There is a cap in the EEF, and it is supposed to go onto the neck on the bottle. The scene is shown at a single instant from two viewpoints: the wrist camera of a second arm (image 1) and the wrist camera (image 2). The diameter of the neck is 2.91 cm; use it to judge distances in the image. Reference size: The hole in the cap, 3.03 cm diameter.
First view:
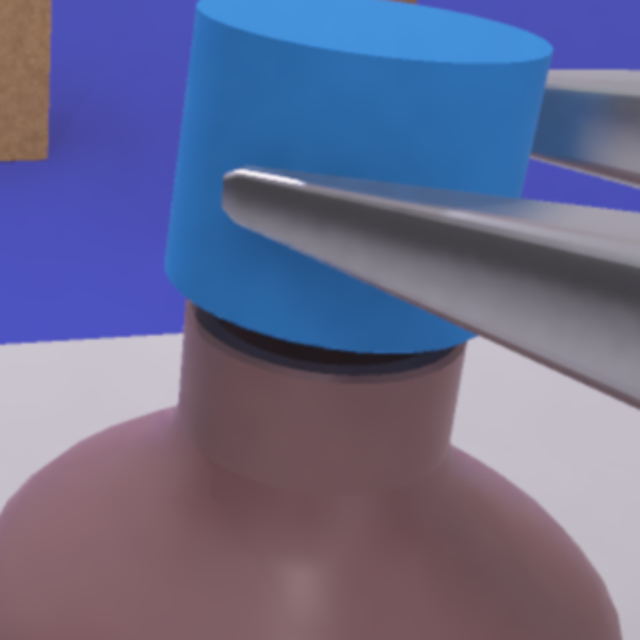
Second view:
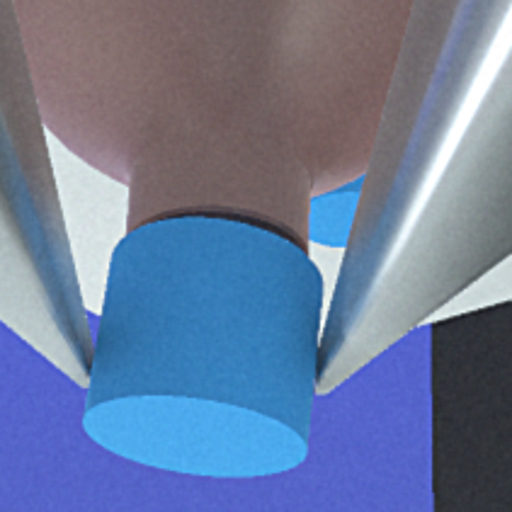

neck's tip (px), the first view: (324, 311)
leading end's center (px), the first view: (325, 285)
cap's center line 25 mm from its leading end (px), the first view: (366, 46)
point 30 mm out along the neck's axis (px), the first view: (359, 28)
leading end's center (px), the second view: (217, 278)
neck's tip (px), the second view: (216, 260)
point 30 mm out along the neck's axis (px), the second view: (208, 441)
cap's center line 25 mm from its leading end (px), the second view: (197, 426)
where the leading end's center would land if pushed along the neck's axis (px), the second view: (218, 261)
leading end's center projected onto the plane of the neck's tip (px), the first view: (322, 311)
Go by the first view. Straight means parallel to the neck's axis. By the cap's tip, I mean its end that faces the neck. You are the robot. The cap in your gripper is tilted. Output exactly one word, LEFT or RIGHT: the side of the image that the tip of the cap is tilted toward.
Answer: LEFT
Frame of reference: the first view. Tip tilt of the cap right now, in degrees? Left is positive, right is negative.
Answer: +2.6°
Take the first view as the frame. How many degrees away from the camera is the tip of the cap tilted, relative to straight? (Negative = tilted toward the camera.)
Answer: -4.1°
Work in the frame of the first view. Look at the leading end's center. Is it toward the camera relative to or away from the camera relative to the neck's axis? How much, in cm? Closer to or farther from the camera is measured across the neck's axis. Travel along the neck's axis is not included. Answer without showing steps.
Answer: toward, 0.02 cm
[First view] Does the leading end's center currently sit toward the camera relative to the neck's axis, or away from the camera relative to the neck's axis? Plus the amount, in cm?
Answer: toward, 0.02 cm
